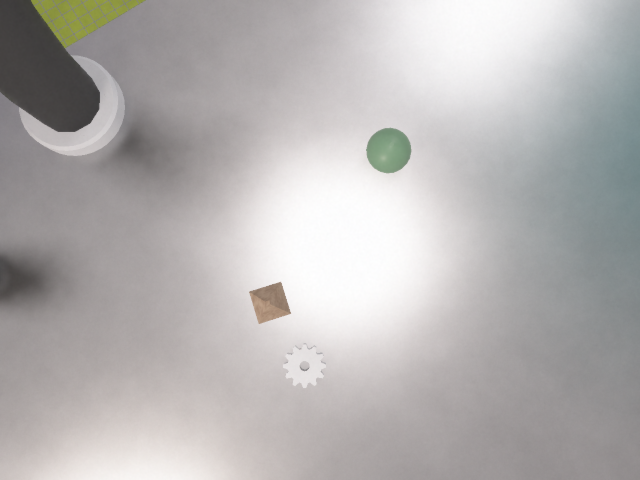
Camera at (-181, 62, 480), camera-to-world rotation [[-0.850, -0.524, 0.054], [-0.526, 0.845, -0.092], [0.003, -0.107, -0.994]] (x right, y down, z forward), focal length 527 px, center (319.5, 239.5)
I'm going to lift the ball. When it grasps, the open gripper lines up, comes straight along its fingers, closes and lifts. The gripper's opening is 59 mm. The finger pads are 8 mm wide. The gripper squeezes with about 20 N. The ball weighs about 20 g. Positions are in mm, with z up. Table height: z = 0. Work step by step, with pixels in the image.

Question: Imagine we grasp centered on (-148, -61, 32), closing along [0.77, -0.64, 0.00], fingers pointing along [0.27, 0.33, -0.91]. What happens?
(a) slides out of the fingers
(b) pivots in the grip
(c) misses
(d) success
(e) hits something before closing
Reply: Open fingertips: (349, 124) and (371, 187)
Their height above the table: 32 mm
Way in: clear.
Between the pads: nothing. They close 6 mm to the side of it.
Answer: c
